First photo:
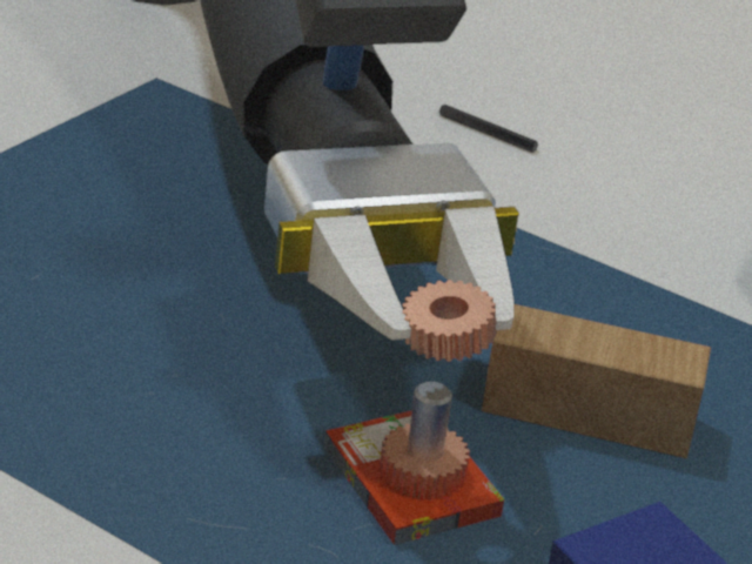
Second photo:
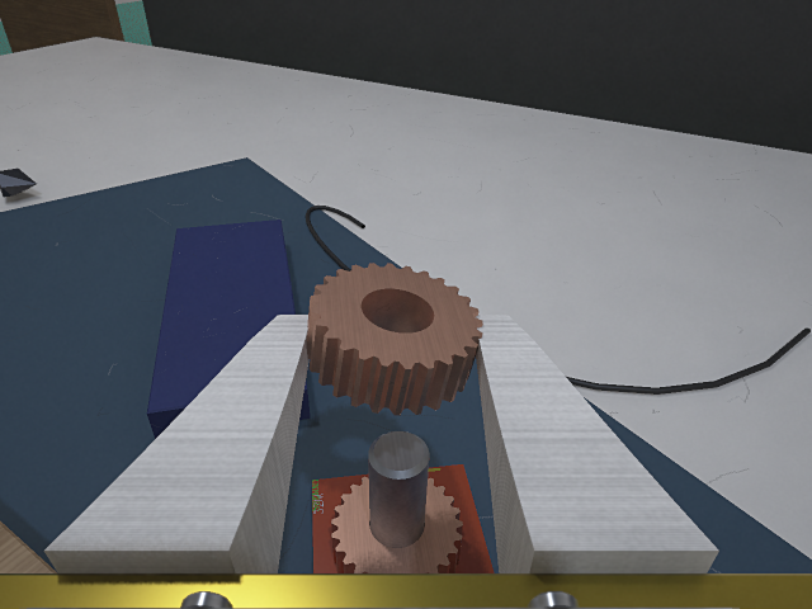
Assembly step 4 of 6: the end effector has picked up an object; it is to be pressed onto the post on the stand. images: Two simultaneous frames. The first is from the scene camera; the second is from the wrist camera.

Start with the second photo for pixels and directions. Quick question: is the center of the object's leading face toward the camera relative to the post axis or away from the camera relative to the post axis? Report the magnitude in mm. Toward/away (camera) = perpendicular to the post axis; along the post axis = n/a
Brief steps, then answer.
The second photo: lower end at (388, 354), post at (399, 450)
The first photo: lower end at (449, 332), post at (433, 390)
Let g be the gap along the axis, d the offset away from the second photo's camera, and s the offset to the right in the second photo
s ≈ -2.5 mm
In the second photo it looks 18.2 mm out along the axis: 0.65 g + 0.76 d + 0.01 s = 18.2
In the first photo it looks 20.9 mm out along the axis: 0.81 g - 0.54 d - 0.24 s = 20.9
Solving: g = 26.1 mm, d = 1.6 mm
Answer: 1.6 mm away

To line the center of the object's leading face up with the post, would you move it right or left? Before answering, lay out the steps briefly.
Lower end at (388, 354), post at (399, 450)
Gap along the axis ≈ 26.2 mm
Pushed straight on, it lands at (387, 444)
Its miss has a component of 11.1 px left
Scale that way ≈ 4.51 px/mm
Offset = 11.1 / 4.51 = 2.5 mm
Answer: Right

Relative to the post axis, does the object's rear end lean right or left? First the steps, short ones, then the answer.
Lower end at (388, 354)
10 mm back along its center line: (397, 313)
If it were straight, that would be at (388, 313)
The difference has a component of 8.1 px right
At about 5.36 px/mm, that's 8.1 / 5.36 = 1.5 mm
Its rear end leans asin(1.5 / 10) = 9° that way, so its lower end points left
Answer: Right
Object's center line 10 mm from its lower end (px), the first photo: (449, 309)
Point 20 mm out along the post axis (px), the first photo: (439, 345)
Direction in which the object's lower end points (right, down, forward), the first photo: [0.05, 0.81, 0.58]
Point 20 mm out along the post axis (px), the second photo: (400, 383)
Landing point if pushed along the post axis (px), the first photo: (441, 392)

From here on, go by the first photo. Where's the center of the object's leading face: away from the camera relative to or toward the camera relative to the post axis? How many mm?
0.5 mm toward
